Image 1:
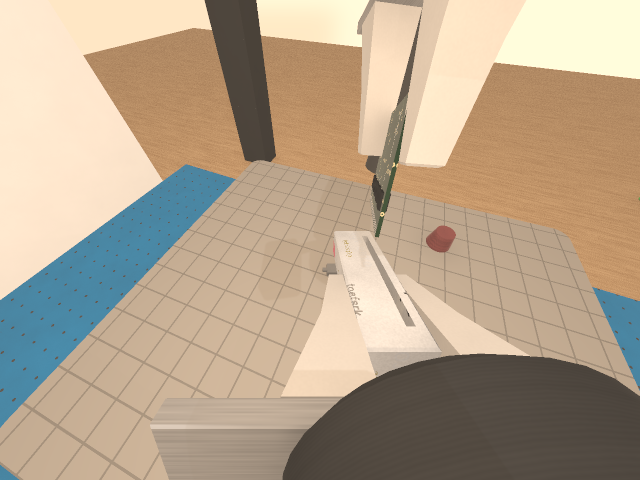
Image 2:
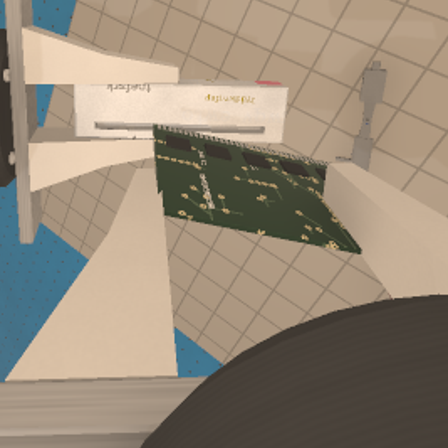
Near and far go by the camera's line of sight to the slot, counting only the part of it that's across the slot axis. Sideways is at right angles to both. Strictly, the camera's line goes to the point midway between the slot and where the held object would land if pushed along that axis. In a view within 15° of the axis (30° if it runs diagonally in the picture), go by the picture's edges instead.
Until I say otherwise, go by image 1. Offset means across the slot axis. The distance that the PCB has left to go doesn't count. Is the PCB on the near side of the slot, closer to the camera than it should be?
No
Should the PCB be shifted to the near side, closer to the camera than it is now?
Yes
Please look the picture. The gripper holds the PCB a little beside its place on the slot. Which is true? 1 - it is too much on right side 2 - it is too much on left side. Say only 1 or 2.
2
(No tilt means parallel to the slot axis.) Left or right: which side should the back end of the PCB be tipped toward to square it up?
Left
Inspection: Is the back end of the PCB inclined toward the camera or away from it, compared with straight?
The back end is inclined 4° away from the camera.
